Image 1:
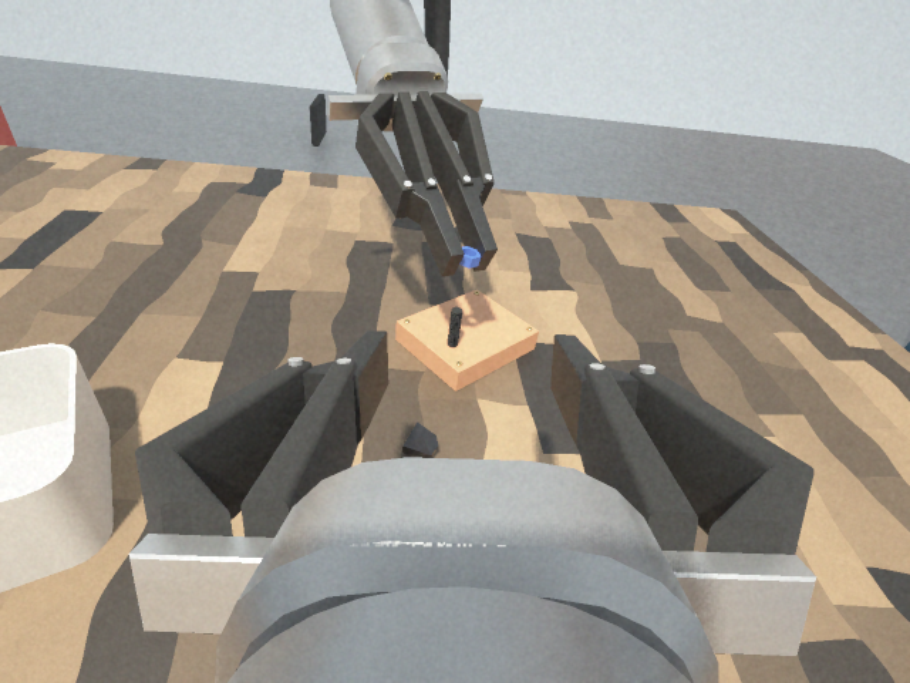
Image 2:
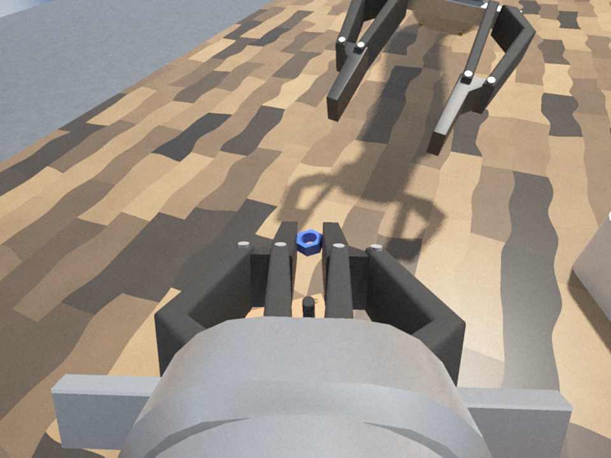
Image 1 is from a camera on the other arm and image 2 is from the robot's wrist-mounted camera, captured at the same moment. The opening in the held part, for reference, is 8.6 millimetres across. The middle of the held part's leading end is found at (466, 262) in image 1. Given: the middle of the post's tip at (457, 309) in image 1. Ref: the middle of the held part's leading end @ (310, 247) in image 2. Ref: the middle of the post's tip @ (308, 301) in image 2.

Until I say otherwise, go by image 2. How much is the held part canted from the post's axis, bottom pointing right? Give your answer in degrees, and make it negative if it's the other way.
6

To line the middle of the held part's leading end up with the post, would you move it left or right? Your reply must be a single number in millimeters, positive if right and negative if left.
-2

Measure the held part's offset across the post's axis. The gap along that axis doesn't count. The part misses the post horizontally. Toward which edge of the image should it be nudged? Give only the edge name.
left

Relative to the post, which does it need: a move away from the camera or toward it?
toward

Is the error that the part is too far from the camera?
Yes
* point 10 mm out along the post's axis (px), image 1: (458, 297)
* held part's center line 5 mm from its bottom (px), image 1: (468, 255)
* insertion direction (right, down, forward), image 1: [-0.11, 0.79, 0.61]
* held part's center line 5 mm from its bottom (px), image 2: (309, 240)
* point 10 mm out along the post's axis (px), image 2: (308, 291)
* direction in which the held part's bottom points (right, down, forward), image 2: [0.15, 0.76, 0.64]
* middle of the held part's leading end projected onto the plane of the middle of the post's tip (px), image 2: (311, 291)
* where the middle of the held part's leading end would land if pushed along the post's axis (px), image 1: (459, 315)

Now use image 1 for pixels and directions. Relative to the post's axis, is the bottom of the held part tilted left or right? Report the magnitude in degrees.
left, 7 deg
